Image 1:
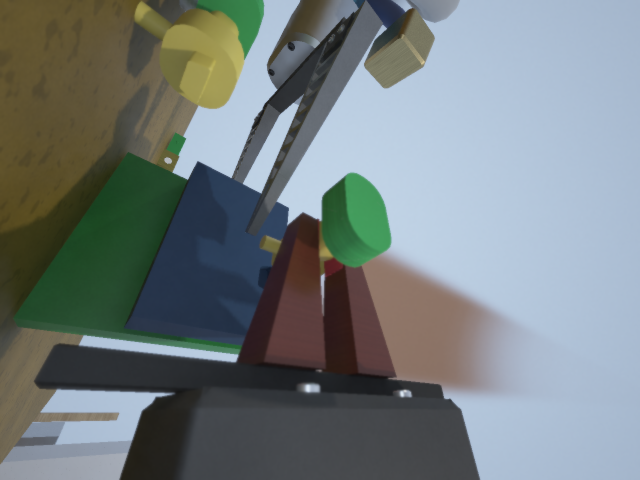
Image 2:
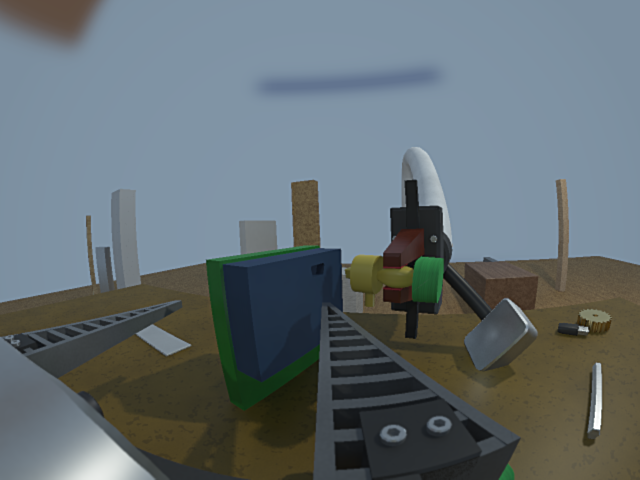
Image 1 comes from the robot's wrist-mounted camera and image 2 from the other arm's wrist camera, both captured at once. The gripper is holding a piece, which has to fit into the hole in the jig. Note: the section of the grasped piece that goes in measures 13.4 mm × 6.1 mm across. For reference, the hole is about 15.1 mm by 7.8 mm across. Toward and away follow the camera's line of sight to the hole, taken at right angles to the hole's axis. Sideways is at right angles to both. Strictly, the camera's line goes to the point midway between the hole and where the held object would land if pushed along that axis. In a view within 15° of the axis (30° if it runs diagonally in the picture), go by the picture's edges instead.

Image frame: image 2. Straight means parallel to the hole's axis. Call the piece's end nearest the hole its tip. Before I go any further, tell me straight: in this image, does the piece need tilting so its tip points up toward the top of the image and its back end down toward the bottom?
No

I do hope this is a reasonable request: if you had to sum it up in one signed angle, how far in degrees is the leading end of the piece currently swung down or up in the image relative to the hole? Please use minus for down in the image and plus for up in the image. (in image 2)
+1.8°

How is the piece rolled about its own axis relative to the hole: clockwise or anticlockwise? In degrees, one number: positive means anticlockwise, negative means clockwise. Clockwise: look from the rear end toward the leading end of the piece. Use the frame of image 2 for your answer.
0.0

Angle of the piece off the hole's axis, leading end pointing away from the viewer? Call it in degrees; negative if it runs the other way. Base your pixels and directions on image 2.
-1.2

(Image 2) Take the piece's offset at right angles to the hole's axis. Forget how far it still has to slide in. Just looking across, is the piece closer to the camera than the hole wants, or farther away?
farther away

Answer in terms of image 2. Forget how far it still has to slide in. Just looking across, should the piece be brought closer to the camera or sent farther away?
closer
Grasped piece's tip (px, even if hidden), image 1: [286, 267]
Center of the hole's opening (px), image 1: [265, 277]
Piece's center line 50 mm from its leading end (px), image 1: [360, 214]
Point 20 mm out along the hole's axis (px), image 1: [285, 263]
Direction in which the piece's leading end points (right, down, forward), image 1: [-0.61, 0.44, 0.66]
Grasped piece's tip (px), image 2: [349, 272]
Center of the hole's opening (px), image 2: [318, 270]
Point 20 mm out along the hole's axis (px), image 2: [346, 272]
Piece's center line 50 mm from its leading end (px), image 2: [433, 279]
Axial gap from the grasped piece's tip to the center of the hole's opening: 0.0208 m
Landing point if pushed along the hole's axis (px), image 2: [320, 270]
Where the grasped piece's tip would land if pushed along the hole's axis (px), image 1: [264, 282]

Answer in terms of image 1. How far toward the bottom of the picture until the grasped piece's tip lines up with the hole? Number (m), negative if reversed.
-0.0017
